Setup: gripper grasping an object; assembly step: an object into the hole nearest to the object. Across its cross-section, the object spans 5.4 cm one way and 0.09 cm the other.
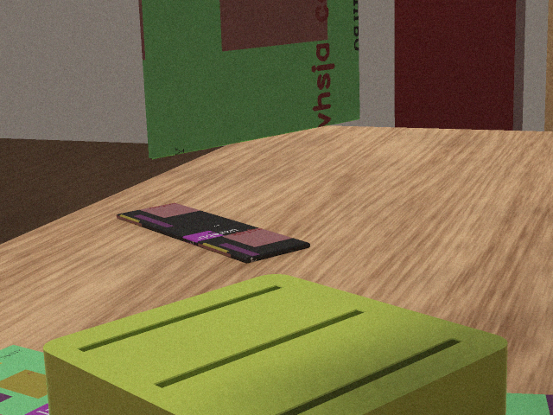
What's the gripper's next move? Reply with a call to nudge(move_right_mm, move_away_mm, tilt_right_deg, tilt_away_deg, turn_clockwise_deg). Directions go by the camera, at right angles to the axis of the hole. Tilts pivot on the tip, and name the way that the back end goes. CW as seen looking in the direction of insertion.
nudge(-0.5, -0.5, 0, 0, 0)
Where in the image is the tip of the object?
(263, 137)
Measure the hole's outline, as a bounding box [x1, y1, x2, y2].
[154, 309, 364, 387]
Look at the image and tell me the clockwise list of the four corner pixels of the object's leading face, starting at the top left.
(155, 157), (352, 120), (355, 120), (158, 158)
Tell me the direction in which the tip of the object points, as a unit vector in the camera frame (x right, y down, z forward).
[0.03, 0.97, 0.24]
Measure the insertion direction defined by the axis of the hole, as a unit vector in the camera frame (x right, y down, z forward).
[0.03, 0.97, 0.23]
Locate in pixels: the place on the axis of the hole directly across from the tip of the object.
(261, 138)
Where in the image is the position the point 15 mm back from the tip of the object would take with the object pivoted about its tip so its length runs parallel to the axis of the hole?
(261, 59)
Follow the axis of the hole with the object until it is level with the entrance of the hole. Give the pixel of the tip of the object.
(270, 343)
